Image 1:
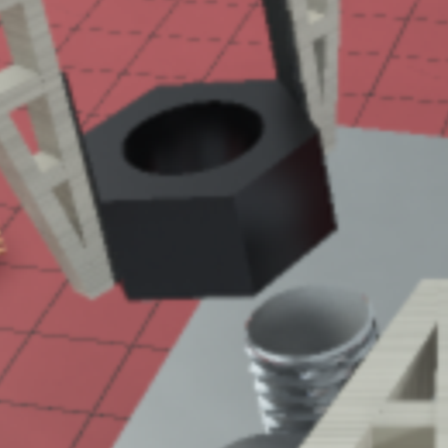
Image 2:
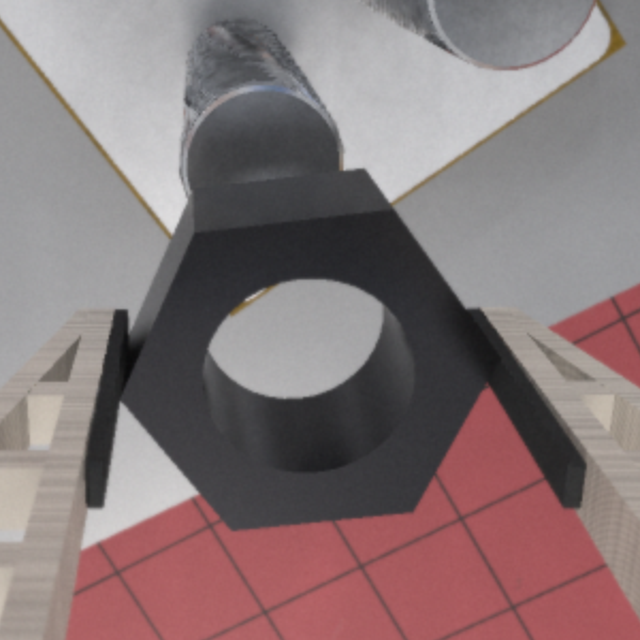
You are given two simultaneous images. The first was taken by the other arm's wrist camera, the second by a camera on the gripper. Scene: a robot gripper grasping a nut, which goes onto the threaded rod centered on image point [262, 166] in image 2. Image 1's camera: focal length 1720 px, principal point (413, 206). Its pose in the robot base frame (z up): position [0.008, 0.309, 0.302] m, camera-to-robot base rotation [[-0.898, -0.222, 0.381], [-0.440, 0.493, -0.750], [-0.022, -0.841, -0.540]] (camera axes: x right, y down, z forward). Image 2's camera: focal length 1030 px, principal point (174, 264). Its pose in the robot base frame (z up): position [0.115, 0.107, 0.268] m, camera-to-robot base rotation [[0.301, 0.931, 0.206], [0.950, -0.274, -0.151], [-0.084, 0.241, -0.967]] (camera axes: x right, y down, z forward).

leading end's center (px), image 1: (215, 235)
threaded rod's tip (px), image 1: (308, 319)
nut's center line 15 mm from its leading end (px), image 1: (199, 163)
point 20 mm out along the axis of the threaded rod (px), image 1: (289, 224)
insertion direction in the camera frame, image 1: [0.13, 0.84, 0.52]
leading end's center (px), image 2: (291, 315)
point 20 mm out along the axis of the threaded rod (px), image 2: (273, 205)
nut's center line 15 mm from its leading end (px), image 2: (303, 360)
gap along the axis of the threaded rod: 13.4 mm
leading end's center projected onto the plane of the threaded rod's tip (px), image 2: (283, 281)
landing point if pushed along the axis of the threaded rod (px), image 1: (229, 297)

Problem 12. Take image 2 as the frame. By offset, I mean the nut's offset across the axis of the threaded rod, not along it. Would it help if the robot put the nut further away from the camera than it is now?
No

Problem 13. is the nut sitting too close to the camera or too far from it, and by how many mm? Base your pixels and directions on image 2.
too far from the camera, 17.6 mm

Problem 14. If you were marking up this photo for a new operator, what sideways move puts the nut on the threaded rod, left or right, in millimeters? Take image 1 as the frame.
Right, 12.8 mm

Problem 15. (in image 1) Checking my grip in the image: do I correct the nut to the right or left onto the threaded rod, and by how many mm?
Right, 12.8 mm
